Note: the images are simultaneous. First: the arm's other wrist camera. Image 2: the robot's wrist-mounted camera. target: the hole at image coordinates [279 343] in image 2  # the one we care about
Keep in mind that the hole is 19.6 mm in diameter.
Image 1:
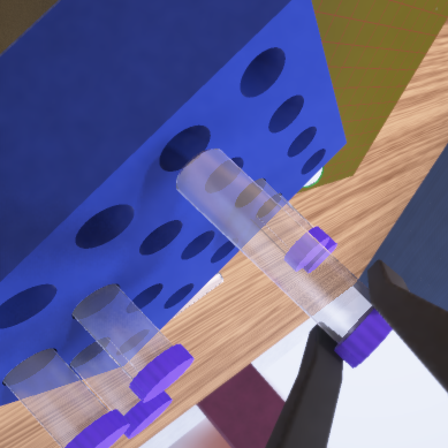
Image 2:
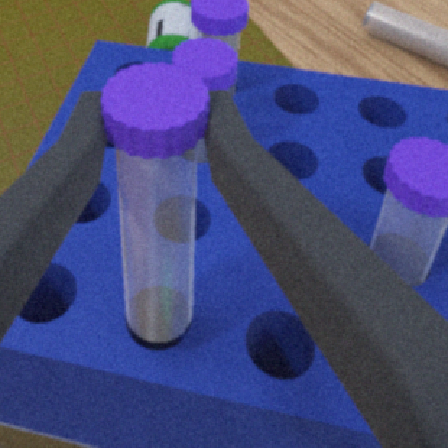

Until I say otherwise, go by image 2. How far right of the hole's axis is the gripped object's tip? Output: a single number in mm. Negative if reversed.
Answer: -34
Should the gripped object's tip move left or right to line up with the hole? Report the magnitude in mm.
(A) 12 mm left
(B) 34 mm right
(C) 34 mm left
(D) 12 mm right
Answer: B
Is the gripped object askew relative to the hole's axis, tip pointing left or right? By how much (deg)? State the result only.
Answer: 1° right
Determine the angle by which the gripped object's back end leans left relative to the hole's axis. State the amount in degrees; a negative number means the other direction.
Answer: 1
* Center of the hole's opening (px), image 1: x=106, y=226
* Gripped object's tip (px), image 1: x=198, y=168
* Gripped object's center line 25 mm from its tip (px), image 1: x=255, y=223
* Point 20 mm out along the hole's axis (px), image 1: x=148, y=270
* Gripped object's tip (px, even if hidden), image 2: x=159, y=311
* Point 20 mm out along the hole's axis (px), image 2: x=288, y=302
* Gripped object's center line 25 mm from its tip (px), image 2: x=158, y=253
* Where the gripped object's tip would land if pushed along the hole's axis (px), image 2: x=159, y=331
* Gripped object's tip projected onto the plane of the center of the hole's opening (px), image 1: x=177, y=147
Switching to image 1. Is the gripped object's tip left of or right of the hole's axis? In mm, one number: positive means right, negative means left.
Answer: 32
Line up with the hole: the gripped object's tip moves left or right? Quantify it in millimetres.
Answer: 32 mm left
